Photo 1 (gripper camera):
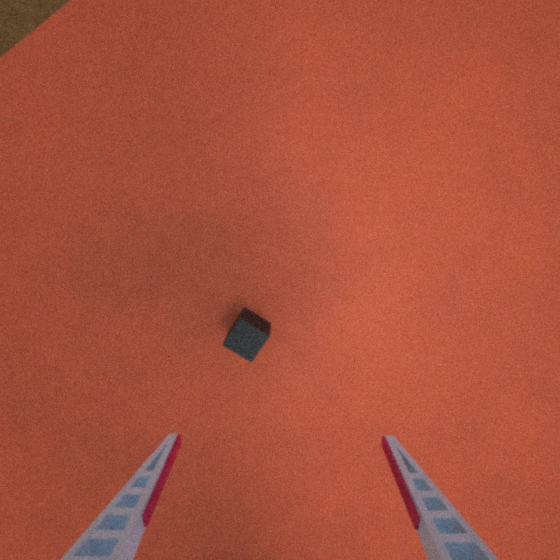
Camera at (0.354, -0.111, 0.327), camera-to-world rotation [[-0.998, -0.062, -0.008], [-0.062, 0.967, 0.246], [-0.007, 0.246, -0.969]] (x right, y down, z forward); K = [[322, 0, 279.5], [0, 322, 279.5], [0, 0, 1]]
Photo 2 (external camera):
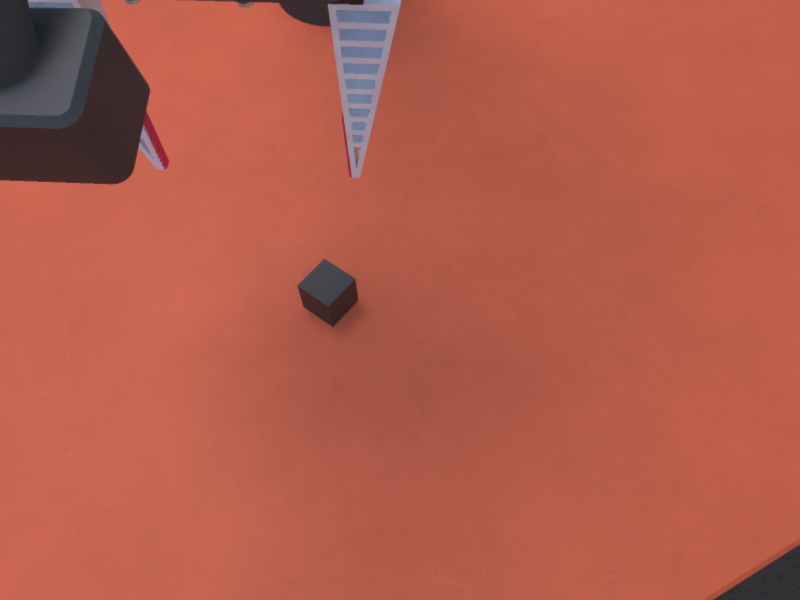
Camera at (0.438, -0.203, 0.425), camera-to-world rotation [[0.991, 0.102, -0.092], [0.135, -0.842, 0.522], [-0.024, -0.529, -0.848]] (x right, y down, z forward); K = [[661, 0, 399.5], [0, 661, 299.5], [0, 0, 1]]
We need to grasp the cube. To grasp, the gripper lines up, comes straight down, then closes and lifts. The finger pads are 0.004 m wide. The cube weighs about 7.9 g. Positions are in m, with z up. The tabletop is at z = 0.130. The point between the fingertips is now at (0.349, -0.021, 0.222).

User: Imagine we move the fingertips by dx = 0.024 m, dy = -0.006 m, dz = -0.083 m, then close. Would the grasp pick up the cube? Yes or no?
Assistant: Yes
